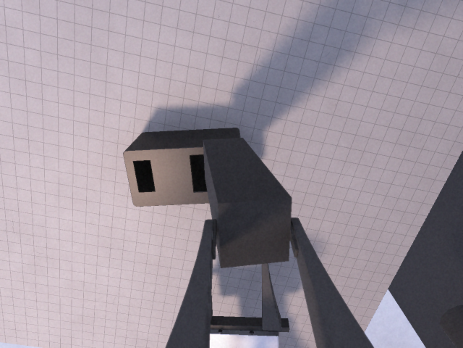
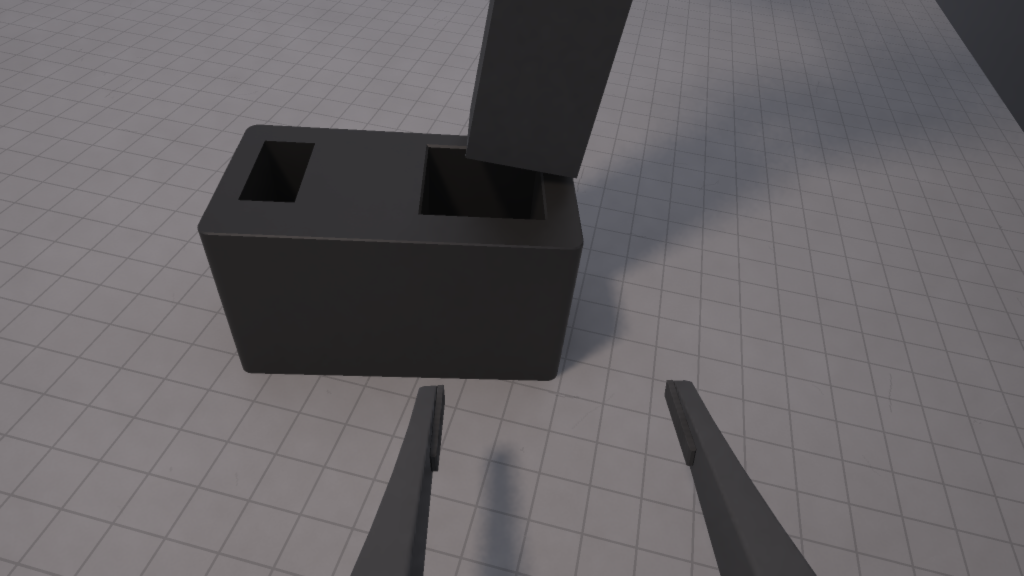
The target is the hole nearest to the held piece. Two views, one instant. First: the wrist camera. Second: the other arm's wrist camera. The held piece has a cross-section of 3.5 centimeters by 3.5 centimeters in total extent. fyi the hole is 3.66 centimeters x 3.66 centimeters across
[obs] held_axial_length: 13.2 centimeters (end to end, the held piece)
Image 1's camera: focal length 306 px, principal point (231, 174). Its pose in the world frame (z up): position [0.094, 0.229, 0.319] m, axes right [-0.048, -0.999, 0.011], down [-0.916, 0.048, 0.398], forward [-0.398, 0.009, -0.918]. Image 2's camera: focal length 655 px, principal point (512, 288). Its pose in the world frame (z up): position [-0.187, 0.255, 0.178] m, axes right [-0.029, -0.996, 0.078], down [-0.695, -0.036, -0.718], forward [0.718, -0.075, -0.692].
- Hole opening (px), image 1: (211, 173)
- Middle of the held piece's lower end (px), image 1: (223, 158)
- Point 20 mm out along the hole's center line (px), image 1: (210, 182)
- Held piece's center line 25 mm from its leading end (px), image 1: (227, 166)
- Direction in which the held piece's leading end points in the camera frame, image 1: [-0.14, -0.32, 0.94]
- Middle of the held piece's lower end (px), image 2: (520, 141)
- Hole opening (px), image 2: (483, 179)
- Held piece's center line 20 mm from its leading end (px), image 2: (534, 83)
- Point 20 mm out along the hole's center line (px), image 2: (487, 122)
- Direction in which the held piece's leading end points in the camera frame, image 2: [-0.21, 0.75, 0.62]
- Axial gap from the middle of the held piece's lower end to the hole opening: 0.5 cm
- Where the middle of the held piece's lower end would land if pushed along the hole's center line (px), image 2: (519, 153)
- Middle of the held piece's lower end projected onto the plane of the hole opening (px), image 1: (223, 156)
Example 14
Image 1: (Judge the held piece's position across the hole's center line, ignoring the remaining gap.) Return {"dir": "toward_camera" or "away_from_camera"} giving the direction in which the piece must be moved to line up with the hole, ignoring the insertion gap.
{"dir": "away_from_camera"}
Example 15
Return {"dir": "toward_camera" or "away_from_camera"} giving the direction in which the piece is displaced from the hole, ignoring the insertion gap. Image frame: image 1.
{"dir": "toward_camera"}
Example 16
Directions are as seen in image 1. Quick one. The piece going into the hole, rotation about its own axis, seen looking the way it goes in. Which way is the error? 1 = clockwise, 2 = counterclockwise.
1
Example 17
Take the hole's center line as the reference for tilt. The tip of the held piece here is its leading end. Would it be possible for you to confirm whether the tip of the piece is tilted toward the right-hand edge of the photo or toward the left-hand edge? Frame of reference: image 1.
It is tilted toward the left-hand edge.
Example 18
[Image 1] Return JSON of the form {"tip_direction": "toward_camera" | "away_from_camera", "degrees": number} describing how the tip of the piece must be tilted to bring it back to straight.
{"tip_direction": "toward_camera", "degrees": 5.0}
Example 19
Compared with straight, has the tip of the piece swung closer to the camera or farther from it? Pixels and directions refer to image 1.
farther
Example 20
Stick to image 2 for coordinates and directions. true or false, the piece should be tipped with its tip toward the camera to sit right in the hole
false
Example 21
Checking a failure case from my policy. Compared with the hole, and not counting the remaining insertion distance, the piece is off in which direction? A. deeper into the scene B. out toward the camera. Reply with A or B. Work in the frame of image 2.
A
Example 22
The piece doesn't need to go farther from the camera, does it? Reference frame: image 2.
No, it doesn't.
